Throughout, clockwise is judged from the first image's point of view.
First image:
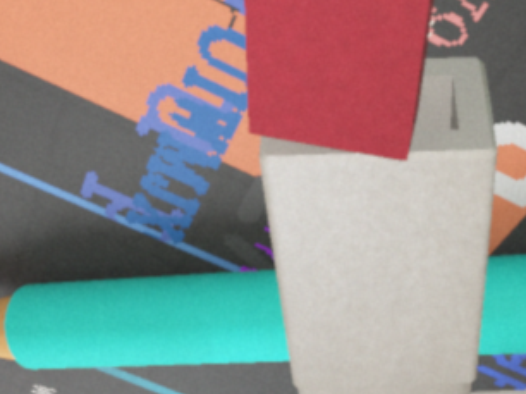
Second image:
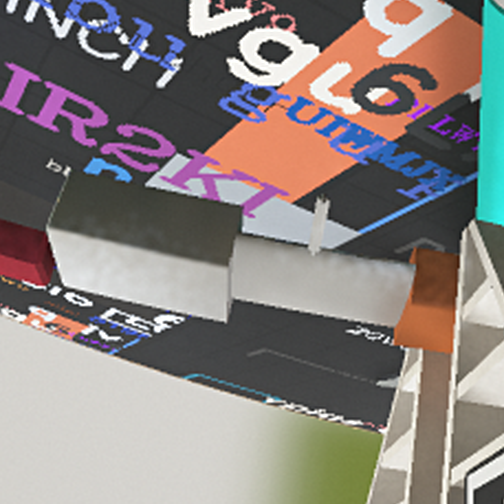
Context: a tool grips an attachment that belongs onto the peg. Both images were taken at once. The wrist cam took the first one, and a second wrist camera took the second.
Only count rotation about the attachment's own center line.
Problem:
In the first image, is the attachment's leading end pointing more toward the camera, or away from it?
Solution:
toward
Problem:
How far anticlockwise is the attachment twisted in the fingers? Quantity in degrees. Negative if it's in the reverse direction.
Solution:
4
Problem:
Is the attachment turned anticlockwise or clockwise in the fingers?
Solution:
anticlockwise
